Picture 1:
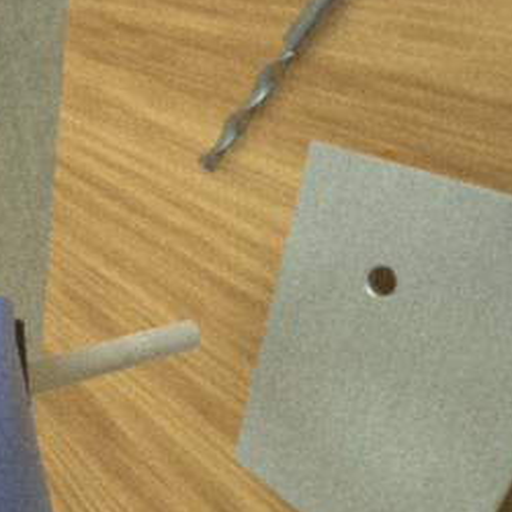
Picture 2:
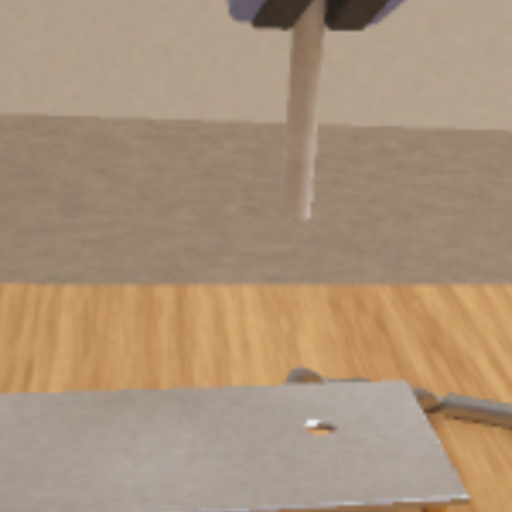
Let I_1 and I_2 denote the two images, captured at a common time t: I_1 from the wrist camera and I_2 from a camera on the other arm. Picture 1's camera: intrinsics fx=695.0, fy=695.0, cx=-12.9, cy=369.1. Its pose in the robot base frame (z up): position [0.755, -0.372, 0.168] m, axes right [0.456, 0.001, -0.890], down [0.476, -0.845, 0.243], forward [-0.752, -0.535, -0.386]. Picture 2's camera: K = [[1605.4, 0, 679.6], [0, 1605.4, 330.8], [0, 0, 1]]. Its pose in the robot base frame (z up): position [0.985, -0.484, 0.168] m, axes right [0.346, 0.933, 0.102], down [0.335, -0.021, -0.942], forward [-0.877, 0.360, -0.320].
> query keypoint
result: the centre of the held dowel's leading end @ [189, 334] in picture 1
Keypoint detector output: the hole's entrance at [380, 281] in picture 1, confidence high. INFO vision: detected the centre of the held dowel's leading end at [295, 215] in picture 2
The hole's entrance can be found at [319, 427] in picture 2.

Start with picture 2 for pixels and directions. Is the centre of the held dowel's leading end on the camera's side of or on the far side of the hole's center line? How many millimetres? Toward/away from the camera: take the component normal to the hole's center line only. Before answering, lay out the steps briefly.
Picture 2: tip at [295, 215], hole at [319, 427]
Picture 1: tip at [189, 334], hole at [380, 281]
Let g be the gap along the axis, d the offset away from picture 2's camera, and s the offset to the right in picture 2
s ≈ -6.1 mm
In picture 2 it looks 42.4 mm out along the axis: 0.92 g + 0.39 d = 42.4
In picture 1 it looks -0.4 mm across the axis (down is positive): -0.72 d - 0.69 s = -0.4
Solving: g = 43.4 mm, d = 6.4 mm
=> far side, 6.4 mm
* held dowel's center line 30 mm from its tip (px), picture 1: [62, 369]
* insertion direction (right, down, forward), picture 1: [0.89, -0.24, 0.39]
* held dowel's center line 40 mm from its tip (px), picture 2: [308, 17]
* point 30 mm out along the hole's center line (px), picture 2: [324, 289]
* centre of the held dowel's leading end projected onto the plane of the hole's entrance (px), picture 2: [289, 415]
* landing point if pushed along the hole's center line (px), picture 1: [343, 290]
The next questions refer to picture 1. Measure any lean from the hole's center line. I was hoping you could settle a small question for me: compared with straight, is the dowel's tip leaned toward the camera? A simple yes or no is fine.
No
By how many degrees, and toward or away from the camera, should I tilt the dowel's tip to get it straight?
3 degrees, toward the camera.
